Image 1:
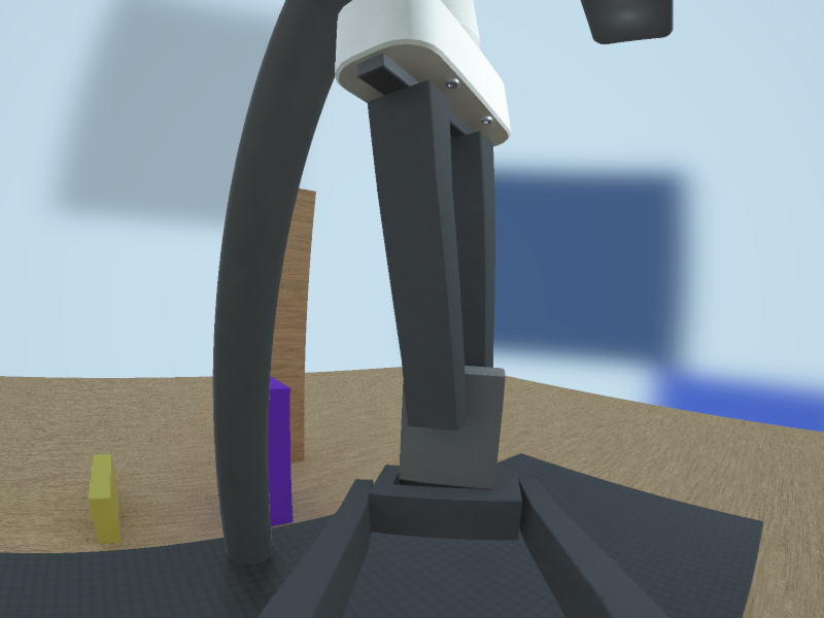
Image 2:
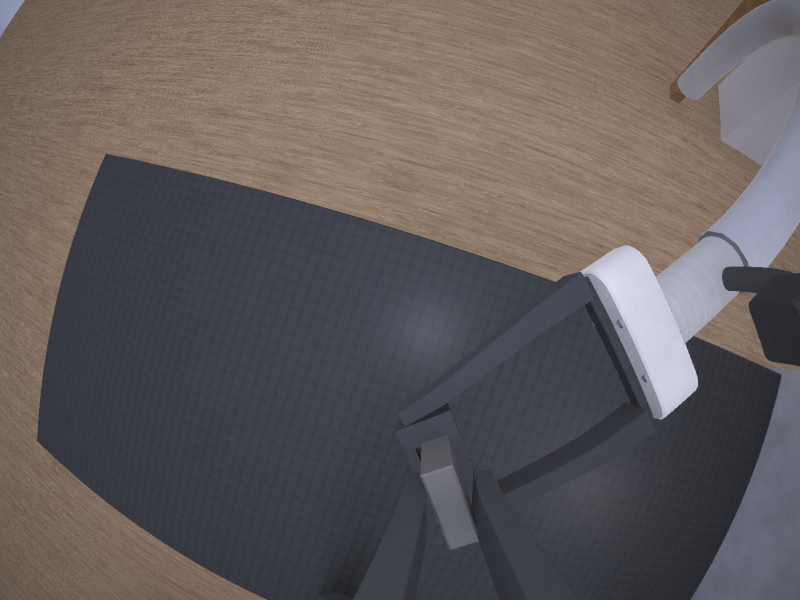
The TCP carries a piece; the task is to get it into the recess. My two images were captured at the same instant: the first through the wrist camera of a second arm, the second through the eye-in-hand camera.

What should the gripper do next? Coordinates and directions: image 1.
Swing the piece's back end 3° left, pivoting on its leading end. Turn it 3° counterclockwise, as seen from its back end. Shift the piece 2.1 mm left and 3.0 mm away from the camera. Then push it straight in.
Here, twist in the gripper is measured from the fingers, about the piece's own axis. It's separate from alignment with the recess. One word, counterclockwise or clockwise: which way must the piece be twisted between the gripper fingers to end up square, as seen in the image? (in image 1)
clockwise
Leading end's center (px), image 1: (447,479)
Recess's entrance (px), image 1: (442,479)
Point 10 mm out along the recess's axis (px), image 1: (442,457)
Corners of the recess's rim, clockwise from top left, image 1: (399,470), (489,473), (489,488), (392,484)
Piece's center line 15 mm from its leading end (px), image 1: (450,444)
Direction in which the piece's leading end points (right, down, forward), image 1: [-0.05, 1.00, 0.03]
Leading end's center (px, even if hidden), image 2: (446,470)
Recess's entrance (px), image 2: (442,475)
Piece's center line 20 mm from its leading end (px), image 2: (448,486)
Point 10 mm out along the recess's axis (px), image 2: (443,484)
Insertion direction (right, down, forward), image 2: [0.05, 0.03, 1.00]
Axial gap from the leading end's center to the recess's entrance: 1.4 mm
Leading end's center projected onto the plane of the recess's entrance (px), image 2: (446,469)
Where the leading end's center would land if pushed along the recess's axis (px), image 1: (447,482)
